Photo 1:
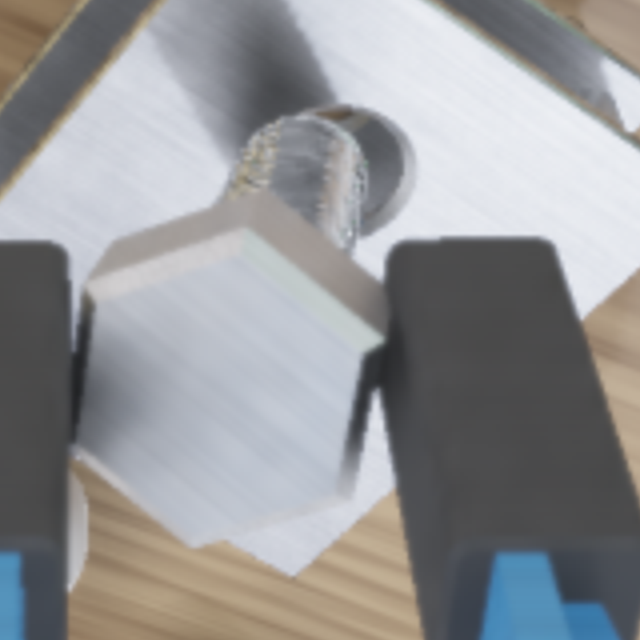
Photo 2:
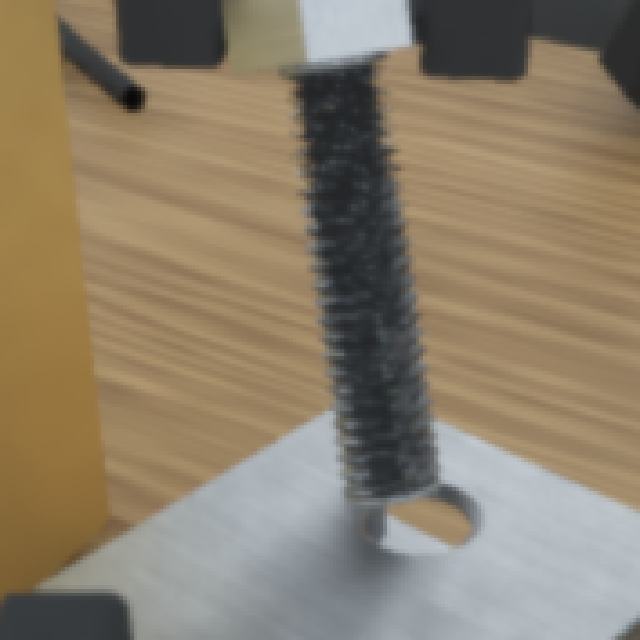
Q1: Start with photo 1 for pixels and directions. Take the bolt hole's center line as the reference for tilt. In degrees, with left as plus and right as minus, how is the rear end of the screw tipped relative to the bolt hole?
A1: +7°

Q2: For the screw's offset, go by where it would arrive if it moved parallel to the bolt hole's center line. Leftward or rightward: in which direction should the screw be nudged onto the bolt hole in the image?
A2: Rightward

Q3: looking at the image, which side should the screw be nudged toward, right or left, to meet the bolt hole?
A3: right

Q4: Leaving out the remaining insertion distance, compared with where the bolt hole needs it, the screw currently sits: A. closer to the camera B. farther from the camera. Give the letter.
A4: A

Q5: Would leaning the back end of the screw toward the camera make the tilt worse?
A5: Yes

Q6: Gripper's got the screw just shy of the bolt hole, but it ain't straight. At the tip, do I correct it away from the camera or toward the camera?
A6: Toward

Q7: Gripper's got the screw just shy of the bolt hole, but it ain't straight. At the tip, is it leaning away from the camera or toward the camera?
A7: Away
